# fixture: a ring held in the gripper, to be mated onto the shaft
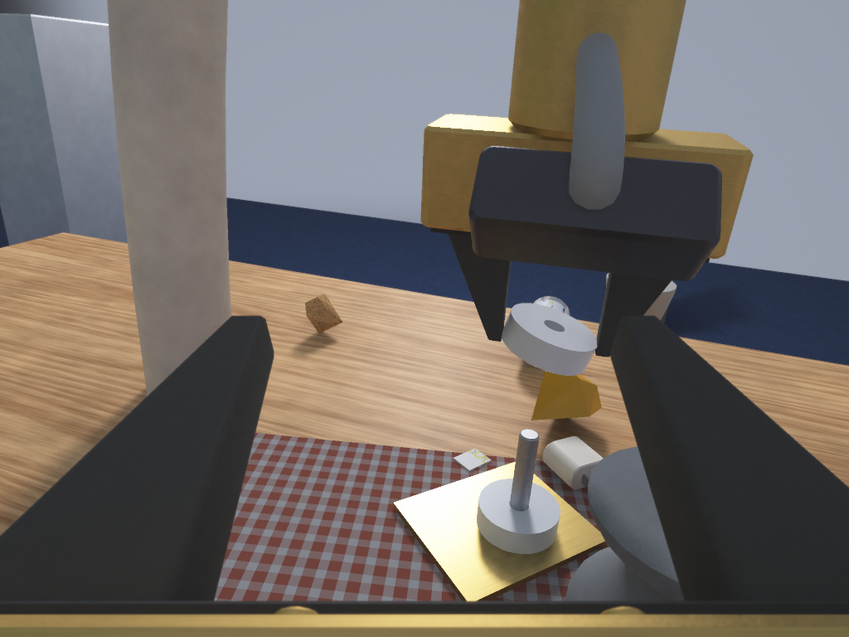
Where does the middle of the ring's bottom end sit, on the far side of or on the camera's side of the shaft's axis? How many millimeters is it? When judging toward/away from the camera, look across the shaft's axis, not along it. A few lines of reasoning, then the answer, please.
Leading end at (543, 349), shaft at (529, 434)
Gap along the axis ≈ 47.2 mm
Pushed straight on, it lands at (531, 428)
Its miss has a component of 5.8 px away from the camera
Scale that way ≈ 1.01 px/mm
Offset = 5.8 / 1.01 = 5.7 mm
Answer: far side, 5.7 mm

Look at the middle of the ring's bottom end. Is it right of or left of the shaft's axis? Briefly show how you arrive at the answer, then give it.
Leading end at (543, 349), shaft at (529, 434)
Gap along the axis ≈ 47.2 mm
Pushed straight on, it lands at (531, 428)
Its miss has a component of 1.5 px right
Scale that way ≈ 1.91 px/mm
Offset = 1.5 / 1.91 = 0.8 mm
Answer: right

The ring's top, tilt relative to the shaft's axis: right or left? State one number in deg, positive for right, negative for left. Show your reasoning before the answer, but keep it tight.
Leading end at (543, 349)
10 mm back along its center line: (551, 332)
If it were straight, that would be at (546, 331)
The difference has a component of 5.1 px right
At about 2.04 px/mm, that's 5.1 / 2.04 = 2.5 mm
Its top leans asin(2.5 / 10) = 14° that way, so its leading end points left
Answer: 14

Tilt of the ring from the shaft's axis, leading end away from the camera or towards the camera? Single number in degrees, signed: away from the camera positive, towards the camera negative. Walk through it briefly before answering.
If it were straight, the ring would be seen about 66° from end-on
It's seen about 66° from end-on
Its top leans 66 - 66 = 0°
Answer: 0
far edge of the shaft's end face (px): (530, 429)
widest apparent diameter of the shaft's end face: 17 px
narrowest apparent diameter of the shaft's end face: 9 px
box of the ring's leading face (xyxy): [501, 325, 585, 375]
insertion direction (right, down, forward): [-0.06, 0.92, 0.38]
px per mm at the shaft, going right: 1.9
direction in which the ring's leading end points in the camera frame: [-0.29, 0.85, 0.43]
